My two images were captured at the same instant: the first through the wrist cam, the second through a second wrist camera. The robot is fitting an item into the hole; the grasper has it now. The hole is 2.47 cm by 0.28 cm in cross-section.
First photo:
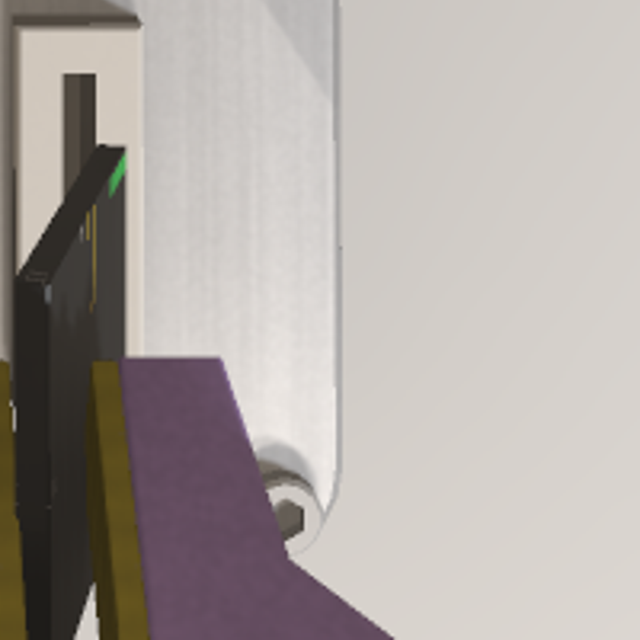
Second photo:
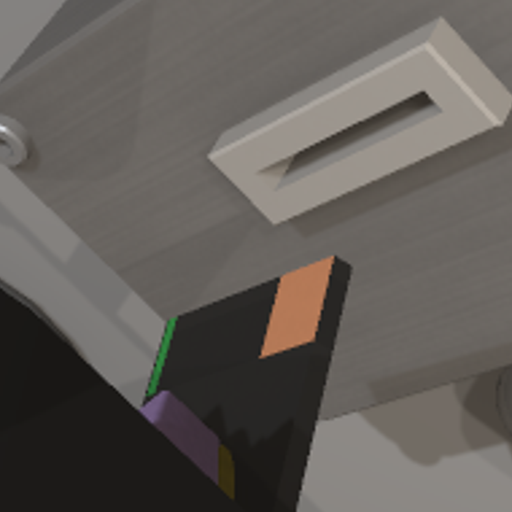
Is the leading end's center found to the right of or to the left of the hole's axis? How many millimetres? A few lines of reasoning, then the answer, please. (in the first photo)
Leading end at (112, 311), hole at (79, 223)
Gap along the axis ≈ 20.6 mm
Pushed straight in, it lands at (82, 221)
Its miss has a component of 2.8 px to the right
Scale that way ≈ 12.02 px/mm
Offset = 2.8 / 12.02 = 0.2 mm
Final answer: Right, 0.2 mm
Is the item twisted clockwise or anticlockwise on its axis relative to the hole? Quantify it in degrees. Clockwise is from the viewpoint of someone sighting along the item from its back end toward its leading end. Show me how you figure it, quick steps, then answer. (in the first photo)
Across its leading end, its midline runs from (98, 310) to (126, 312)
Matched to the hole, that would run from (98, 310) to (126, 312)
So it's rolled about 0°
Final answer: 0 deg
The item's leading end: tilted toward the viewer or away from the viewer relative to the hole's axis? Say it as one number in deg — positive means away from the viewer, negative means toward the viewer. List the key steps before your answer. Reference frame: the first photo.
Leading end at (112, 311)
30 mm back along its center line: (38, 480)
If it were straight, that would be at (176, 499)
The difference has a component of 54.3 px toward the viewer
At about 17.38 px/mm, that's 54.3 / 17.38 = 3.1 mm
Its back end leans asin(3.1 / 30) = 6° that way, so its leading end points away from the viewer
Final answer: 6
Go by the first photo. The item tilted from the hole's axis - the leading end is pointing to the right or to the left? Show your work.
Leading end at (112, 311)
30 mm back along its center line: (38, 480)
If it were straight, that would be at (176, 499)
The difference has a component of 125.3 px to the left
At about 17.18 px/mm, that's 125.3 / 17.18 = 7.3 mm
Its back end leans asin(7.3 / 30) = 14° that way, so its leading end points to the right
Final answer: Right
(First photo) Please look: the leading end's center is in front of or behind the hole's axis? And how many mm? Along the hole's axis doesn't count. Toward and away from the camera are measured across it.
In front, 0.1 mm
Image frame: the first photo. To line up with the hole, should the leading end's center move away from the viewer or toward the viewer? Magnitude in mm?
Away, 0.1 mm
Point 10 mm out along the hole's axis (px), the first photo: (93, 264)
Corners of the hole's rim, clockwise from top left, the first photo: (62, 73), (96, 73), (97, 373), (63, 373)
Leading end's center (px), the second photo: (255, 293)
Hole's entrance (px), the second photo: (344, 144)
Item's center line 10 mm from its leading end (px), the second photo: (228, 394)
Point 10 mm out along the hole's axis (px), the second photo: (304, 213)
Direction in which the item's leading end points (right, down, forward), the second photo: [0.24, -0.80, 0.55]
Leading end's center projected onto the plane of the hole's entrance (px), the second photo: (341, 143)
